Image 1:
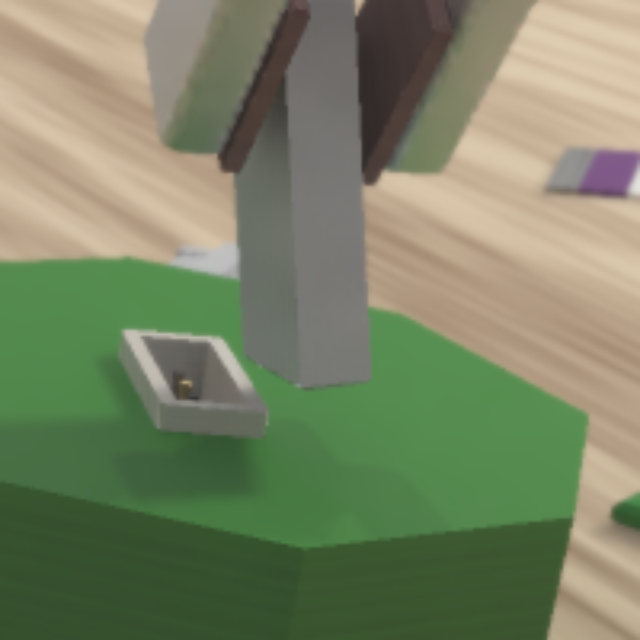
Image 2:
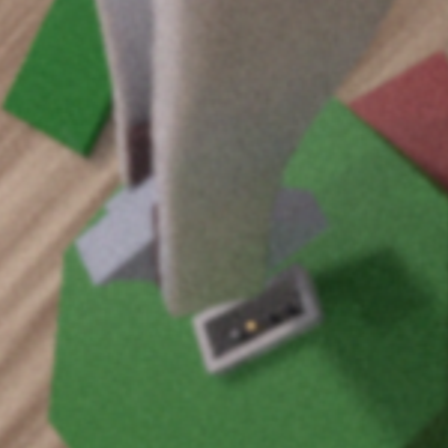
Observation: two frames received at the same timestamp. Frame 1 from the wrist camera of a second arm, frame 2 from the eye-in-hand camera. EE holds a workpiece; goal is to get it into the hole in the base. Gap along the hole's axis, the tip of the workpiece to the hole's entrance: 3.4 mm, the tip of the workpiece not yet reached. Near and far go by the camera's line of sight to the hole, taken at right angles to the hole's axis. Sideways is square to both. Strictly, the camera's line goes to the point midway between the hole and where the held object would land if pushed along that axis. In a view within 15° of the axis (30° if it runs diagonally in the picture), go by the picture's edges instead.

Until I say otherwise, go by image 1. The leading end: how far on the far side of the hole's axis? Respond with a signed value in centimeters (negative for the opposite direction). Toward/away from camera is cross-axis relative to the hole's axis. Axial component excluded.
-0.63

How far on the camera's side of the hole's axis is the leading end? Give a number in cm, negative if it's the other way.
0.63

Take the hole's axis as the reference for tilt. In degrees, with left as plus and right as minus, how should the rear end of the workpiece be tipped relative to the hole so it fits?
-13°

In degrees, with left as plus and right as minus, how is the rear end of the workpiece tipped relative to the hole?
+13°

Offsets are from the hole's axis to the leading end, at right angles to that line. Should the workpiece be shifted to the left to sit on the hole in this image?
Yes

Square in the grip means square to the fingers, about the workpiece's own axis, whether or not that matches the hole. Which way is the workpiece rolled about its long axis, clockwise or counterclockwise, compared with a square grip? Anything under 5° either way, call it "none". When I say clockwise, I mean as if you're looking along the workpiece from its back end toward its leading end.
none

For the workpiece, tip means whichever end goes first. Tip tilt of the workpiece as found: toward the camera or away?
As found, the tip is tilted 6° toward the camera.

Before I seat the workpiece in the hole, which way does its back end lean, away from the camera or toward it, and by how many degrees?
Away from the camera, by 6 degrees.

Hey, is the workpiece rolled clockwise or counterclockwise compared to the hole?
Counterclockwise
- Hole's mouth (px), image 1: [193, 369]
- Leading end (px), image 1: [305, 371]
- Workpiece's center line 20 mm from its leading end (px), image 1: [291, 83]
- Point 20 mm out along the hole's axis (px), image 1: [239, 101]
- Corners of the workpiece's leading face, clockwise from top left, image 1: [243, 359], [309, 351], [371, 383], [301, 392]
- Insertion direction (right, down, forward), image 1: [-0.16, 0.94, 0.31]
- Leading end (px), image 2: [282, 238]
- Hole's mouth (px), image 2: [253, 317]
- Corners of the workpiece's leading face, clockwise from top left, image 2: [235, 250], [312, 190], [331, 226], [252, 285]
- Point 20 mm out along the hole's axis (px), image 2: [162, 273]
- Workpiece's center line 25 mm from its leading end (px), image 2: [151, 227]
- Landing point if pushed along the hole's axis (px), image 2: [296, 246]
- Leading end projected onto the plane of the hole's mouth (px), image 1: [297, 416]
